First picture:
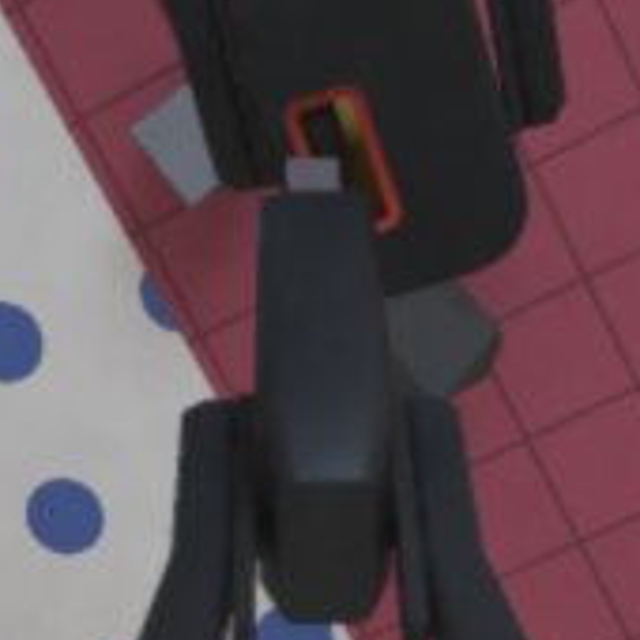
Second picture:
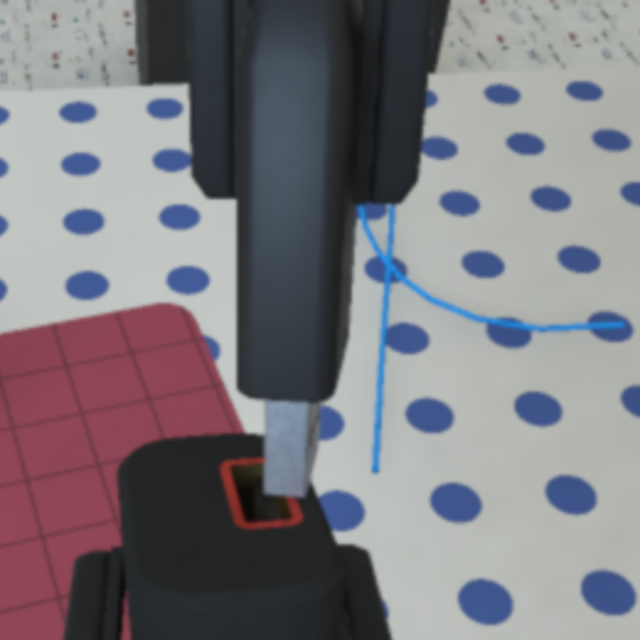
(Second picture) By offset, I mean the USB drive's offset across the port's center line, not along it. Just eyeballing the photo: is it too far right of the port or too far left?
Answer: It's too far right.
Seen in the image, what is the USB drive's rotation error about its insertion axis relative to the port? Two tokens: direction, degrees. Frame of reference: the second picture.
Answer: clockwise 18
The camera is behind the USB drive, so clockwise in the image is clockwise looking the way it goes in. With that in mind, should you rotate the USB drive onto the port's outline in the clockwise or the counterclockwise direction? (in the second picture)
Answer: Rotate it in the counterclockwise direction.
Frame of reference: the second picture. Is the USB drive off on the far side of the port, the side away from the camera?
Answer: Yes
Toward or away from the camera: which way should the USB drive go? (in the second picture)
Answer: Toward the camera
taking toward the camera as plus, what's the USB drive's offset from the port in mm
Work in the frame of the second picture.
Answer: -4.5 mm
